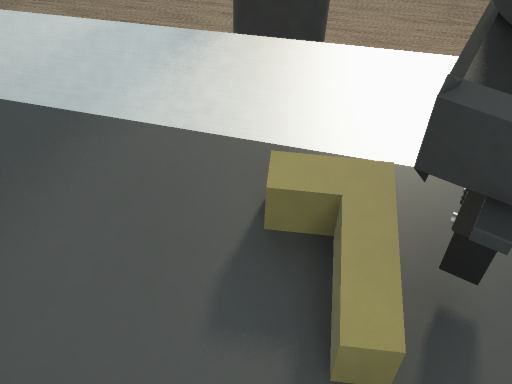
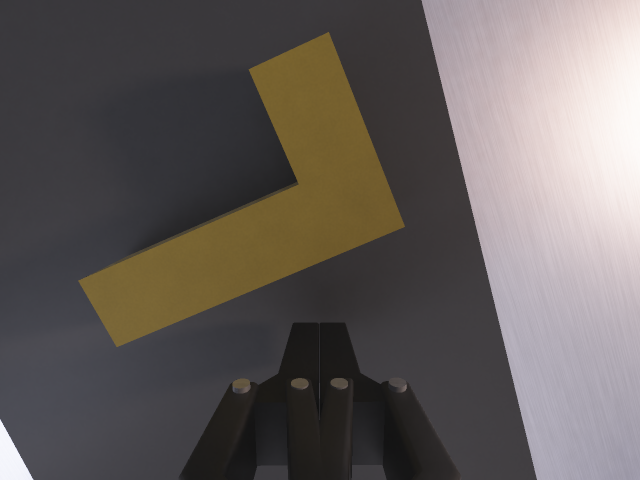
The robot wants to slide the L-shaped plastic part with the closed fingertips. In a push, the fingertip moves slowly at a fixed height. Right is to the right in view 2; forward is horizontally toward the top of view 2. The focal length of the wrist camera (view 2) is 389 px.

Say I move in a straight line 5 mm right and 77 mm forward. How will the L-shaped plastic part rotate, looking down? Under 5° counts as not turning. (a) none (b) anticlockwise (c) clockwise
b
